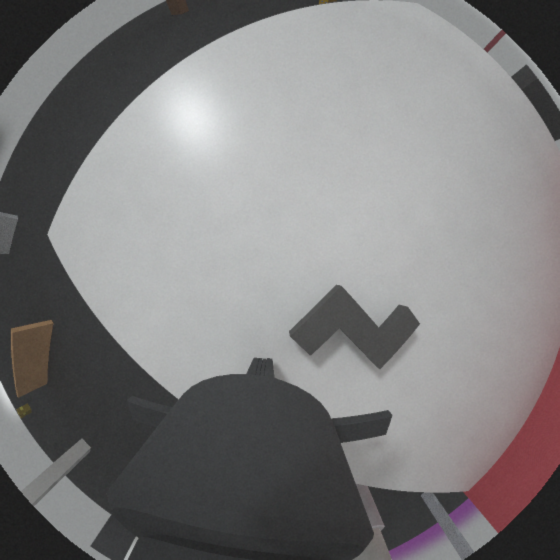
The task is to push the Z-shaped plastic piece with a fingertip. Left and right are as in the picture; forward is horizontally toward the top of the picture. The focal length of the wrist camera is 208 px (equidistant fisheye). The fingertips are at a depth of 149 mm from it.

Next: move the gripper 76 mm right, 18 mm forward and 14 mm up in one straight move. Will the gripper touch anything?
Yes
